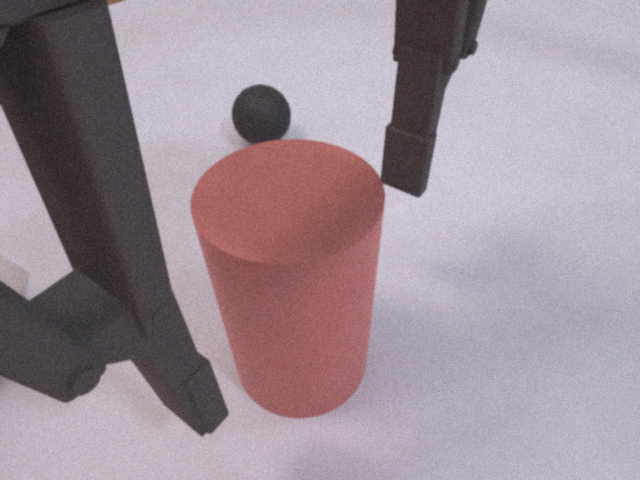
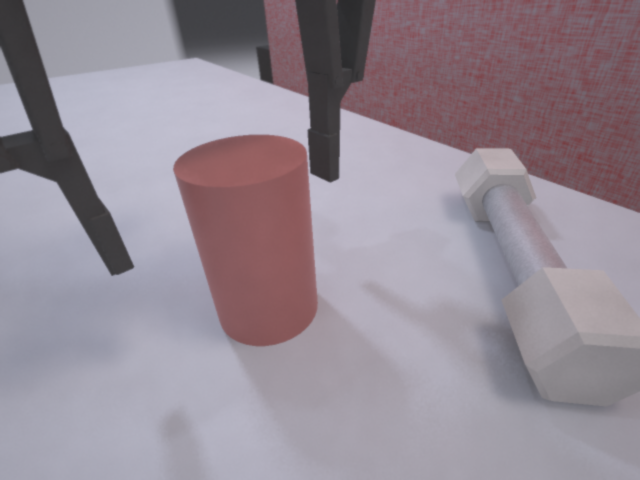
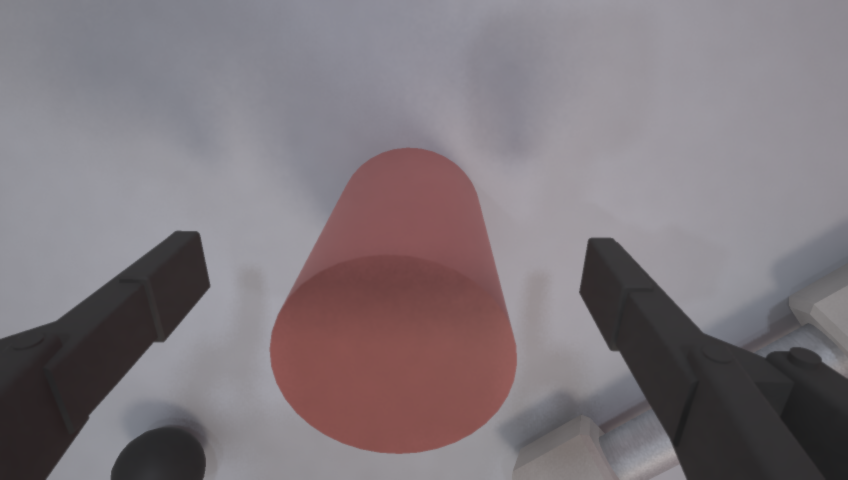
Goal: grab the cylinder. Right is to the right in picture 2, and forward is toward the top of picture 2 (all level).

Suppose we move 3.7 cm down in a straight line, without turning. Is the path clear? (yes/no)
yes
